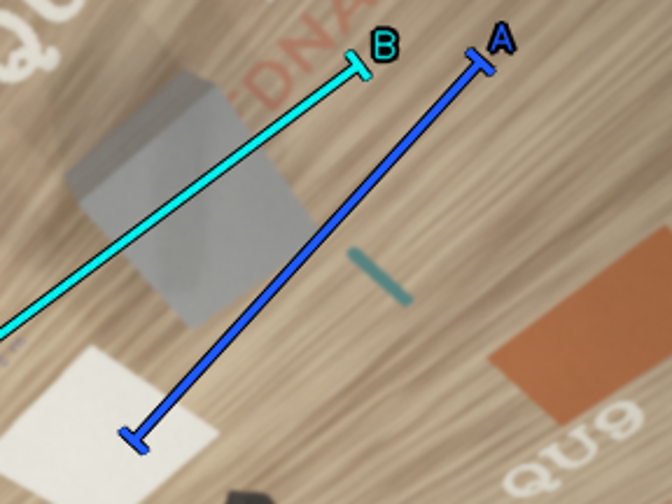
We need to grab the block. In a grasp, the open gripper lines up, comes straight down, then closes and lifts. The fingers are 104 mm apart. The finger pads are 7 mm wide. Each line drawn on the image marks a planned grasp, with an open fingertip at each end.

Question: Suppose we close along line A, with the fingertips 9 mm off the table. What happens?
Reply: The fingers miss it, and close on air.
